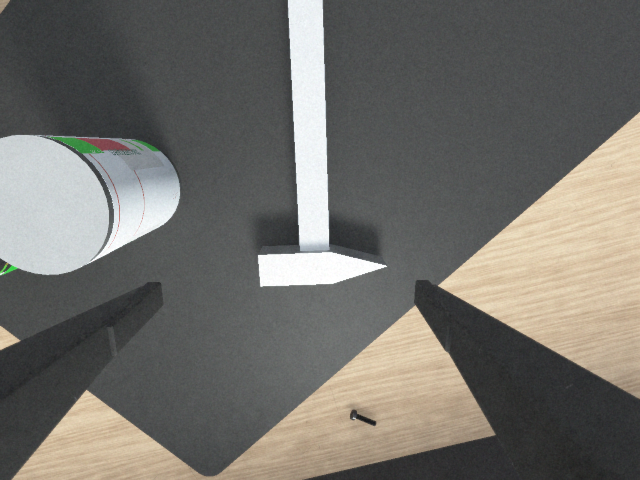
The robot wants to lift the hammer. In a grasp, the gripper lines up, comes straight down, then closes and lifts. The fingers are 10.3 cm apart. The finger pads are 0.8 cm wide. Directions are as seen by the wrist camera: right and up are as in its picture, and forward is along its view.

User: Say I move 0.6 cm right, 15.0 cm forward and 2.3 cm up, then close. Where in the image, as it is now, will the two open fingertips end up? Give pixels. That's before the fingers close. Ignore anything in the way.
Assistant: (249, 238) and (374, 237)

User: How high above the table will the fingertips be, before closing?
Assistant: 1.1 cm

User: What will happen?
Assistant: It's held firmly, and lifts cleanly.

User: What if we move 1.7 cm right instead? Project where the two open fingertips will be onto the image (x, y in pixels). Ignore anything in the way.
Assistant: (204, 293) and (455, 291)

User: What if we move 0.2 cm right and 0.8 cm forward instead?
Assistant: (176, 290) and (414, 289)
